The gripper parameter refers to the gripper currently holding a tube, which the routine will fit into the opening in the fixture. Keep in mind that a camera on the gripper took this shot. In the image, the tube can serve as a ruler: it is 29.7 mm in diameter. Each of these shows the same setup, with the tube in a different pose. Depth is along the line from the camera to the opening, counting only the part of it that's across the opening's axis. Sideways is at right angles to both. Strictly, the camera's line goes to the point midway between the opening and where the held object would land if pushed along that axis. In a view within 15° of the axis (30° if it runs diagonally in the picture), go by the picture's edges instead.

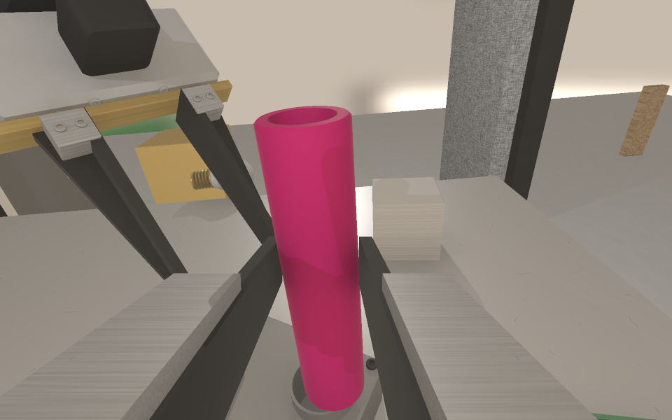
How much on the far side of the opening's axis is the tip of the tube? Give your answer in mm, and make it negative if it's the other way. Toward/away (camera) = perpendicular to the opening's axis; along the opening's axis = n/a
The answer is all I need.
-1.4
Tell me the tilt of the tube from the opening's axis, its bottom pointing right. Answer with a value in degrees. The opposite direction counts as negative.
0
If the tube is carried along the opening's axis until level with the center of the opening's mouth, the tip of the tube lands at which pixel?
(334, 381)
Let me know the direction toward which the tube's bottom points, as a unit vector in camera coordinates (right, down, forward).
[0.07, 0.87, 0.48]

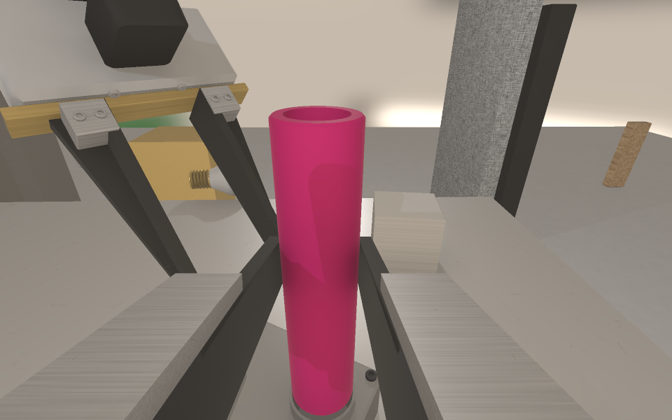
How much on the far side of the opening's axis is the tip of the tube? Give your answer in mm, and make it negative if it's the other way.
0.0
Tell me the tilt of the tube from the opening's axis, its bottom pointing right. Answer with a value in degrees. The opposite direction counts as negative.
0
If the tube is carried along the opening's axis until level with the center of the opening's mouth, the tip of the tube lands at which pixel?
(322, 390)
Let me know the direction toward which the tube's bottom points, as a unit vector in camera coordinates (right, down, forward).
[-0.01, 0.89, 0.46]

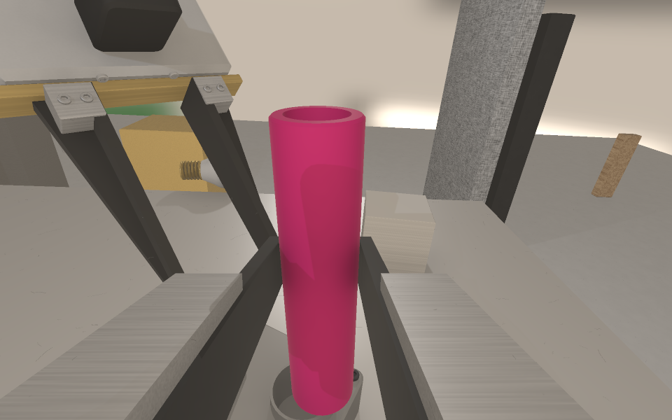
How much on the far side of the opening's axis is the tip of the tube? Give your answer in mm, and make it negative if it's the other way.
+0.1
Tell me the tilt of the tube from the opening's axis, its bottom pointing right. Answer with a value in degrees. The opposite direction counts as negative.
+3
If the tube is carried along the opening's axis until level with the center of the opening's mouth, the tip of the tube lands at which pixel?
(322, 388)
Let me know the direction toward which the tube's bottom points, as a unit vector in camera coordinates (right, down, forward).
[-0.01, 0.89, 0.46]

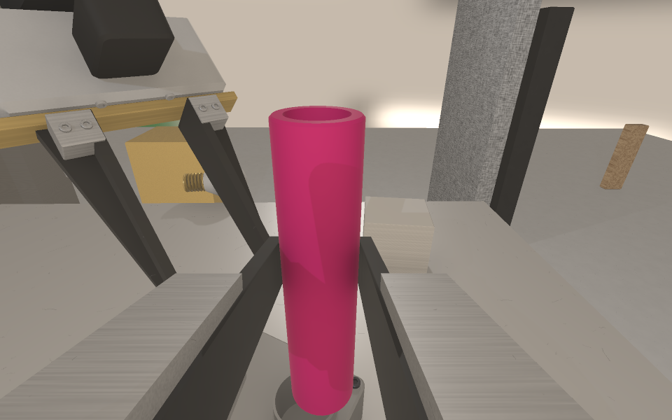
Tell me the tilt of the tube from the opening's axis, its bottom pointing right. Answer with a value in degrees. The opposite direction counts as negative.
0
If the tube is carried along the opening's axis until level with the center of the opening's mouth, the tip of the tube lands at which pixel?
(322, 397)
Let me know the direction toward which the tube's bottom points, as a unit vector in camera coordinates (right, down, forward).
[-0.01, 0.89, 0.46]

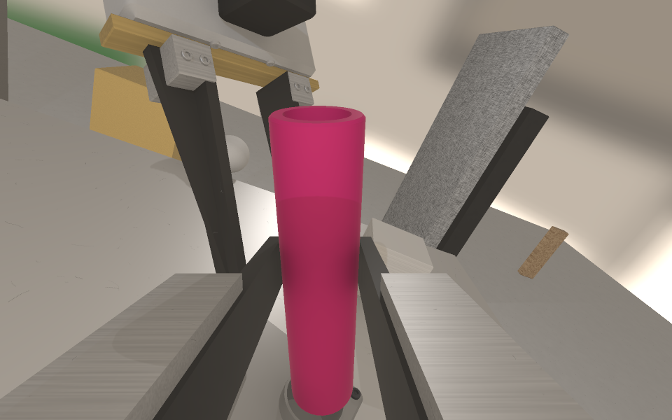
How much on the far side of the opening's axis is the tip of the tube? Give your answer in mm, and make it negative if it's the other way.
0.0
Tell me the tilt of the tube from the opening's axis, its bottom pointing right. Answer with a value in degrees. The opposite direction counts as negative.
+19
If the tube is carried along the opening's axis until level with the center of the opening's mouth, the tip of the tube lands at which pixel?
(315, 396)
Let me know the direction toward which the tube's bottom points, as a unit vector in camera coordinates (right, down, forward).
[-0.01, 0.89, 0.46]

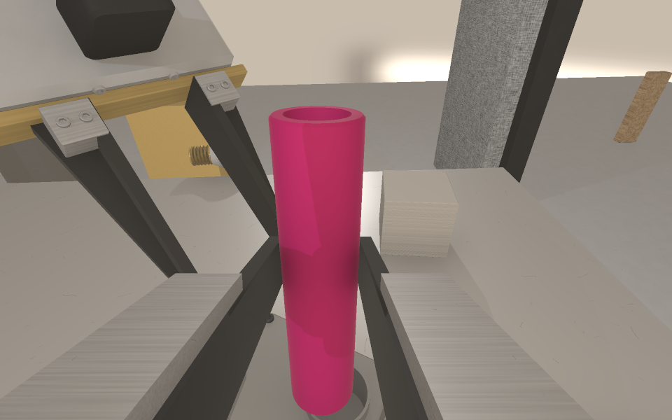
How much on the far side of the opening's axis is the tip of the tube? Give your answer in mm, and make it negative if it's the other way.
+1.0
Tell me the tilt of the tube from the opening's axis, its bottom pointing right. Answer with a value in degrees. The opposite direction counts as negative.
-2
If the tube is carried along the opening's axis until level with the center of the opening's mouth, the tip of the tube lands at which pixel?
(322, 390)
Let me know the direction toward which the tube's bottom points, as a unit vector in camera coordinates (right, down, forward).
[-0.01, 0.89, 0.46]

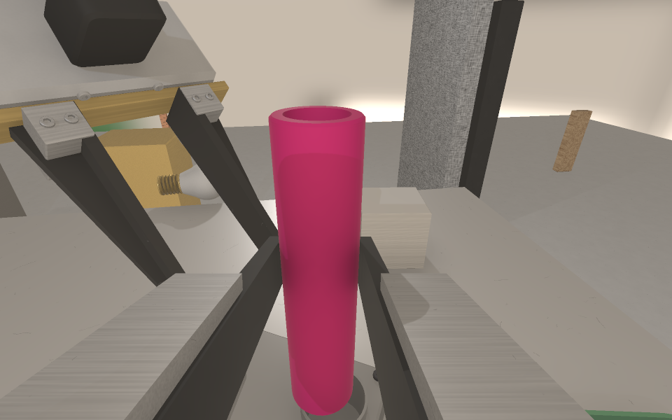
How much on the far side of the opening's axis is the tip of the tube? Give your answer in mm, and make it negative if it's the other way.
+4.5
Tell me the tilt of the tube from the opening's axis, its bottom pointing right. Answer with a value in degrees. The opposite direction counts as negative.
0
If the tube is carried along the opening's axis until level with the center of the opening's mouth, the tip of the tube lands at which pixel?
(322, 387)
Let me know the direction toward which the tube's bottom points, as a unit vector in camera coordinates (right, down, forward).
[-0.01, 0.89, 0.46]

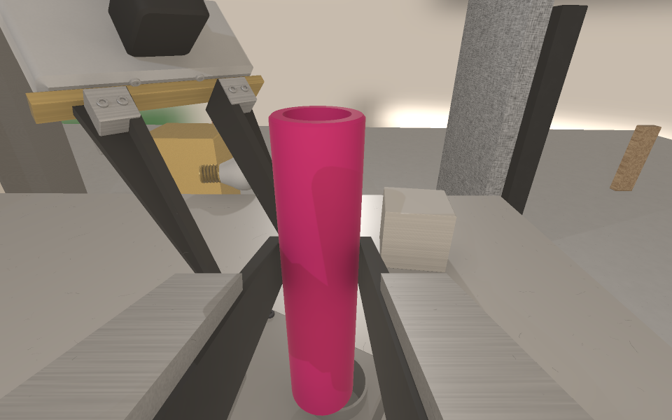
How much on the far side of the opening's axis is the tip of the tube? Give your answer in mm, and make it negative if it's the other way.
-3.3
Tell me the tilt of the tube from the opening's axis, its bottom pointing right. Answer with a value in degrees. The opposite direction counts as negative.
+1
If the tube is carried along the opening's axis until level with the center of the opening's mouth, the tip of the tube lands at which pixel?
(322, 384)
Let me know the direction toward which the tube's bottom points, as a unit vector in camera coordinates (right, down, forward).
[-0.01, 0.89, 0.46]
